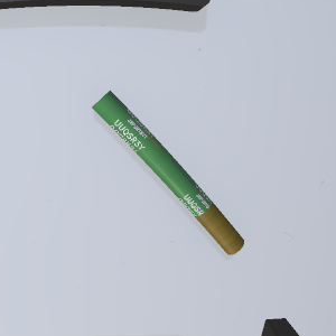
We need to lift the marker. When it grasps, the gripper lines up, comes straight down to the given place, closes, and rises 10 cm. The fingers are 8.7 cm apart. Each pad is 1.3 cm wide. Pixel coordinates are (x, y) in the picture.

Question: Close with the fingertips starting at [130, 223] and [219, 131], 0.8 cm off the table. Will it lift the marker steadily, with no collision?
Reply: Yes
